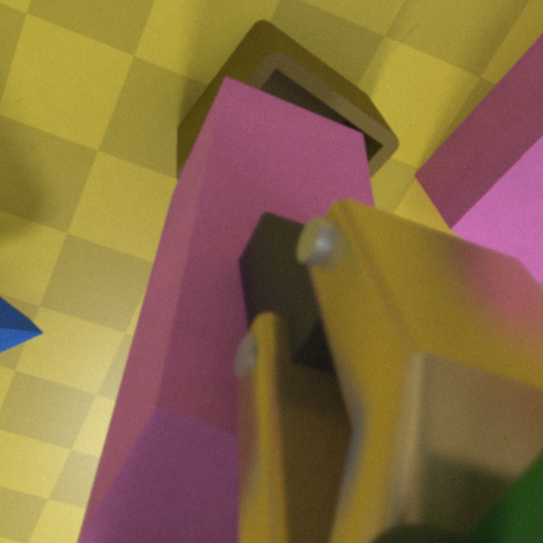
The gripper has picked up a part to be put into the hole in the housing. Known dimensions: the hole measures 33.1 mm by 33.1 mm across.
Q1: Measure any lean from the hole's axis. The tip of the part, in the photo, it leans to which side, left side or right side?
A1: right
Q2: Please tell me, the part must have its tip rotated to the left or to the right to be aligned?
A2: To the left.
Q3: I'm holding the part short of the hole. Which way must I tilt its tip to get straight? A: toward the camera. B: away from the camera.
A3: B
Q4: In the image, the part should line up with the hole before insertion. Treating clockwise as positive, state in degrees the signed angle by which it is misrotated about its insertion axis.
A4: -14°
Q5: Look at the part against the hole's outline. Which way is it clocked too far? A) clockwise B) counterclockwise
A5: B
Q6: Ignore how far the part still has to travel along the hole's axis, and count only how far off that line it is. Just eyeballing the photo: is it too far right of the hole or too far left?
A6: It's too far left.
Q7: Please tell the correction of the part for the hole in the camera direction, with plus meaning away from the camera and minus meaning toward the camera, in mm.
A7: +7 mm
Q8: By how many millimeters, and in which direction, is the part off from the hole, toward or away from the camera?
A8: 7 mm toward the camera
